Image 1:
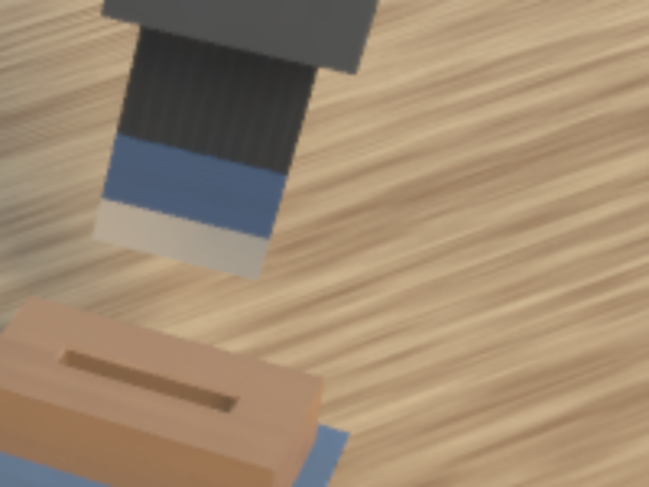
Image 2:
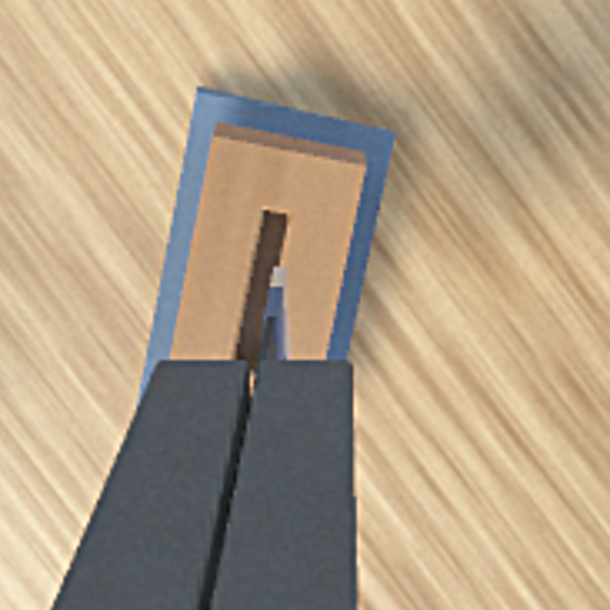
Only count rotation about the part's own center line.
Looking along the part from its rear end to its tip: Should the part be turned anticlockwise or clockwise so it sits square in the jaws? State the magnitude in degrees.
0 deg
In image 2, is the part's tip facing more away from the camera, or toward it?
Away
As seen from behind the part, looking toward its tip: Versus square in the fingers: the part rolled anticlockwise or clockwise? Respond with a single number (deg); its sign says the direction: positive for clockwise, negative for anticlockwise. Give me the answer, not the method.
0
